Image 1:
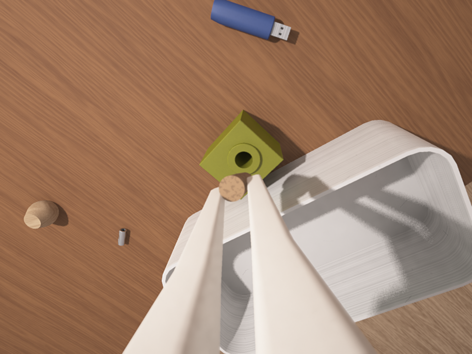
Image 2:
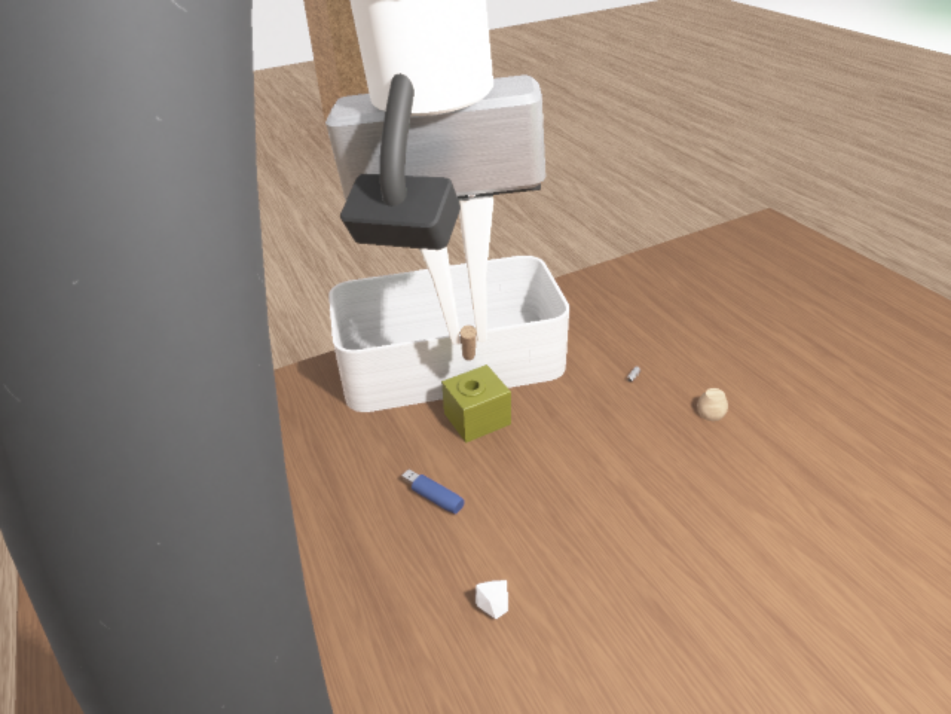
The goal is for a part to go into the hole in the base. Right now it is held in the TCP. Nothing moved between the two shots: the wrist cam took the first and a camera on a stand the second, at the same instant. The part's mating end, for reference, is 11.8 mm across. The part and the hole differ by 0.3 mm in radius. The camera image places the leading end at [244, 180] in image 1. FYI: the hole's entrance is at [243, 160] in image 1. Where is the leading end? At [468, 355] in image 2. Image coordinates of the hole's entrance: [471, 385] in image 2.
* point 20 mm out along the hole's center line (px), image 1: [242, 171]
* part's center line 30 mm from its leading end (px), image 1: [233, 187]
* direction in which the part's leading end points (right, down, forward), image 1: [0.21, -0.09, 0.97]
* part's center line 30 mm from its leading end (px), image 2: [468, 334]
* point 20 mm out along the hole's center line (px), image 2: [470, 366]
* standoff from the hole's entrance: 29.7 mm
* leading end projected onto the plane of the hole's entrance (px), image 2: [470, 383]
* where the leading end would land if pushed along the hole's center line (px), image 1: [246, 162]
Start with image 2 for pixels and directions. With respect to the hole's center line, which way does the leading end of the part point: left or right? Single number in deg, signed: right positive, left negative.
-1
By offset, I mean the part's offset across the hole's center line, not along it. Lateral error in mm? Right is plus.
-1.3 mm
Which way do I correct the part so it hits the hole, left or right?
right
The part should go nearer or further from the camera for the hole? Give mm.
Nearer, 2.6 mm.
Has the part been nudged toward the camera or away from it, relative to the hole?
Away from it
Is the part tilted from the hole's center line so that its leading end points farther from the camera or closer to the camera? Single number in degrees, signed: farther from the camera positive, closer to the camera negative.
20
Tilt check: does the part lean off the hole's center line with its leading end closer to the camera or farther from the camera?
farther
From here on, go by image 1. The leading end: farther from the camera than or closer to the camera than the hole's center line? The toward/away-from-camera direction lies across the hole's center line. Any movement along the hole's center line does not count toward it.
farther
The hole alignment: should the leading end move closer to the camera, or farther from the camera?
closer
